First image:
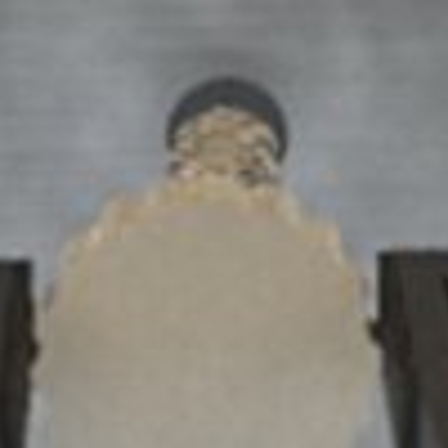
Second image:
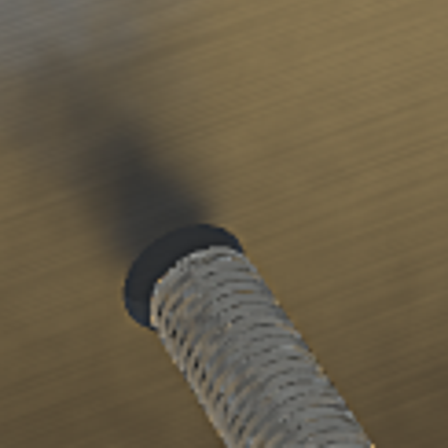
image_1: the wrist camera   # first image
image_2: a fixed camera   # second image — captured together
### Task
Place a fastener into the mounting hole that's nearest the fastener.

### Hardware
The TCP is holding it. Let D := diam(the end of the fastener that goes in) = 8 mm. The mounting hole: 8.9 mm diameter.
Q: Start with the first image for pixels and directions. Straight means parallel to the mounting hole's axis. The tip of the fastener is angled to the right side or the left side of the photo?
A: It is angled to the right side.

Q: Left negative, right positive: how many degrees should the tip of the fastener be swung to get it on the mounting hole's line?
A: -2°

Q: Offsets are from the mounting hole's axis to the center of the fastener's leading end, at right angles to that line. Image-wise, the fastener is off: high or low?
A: Low
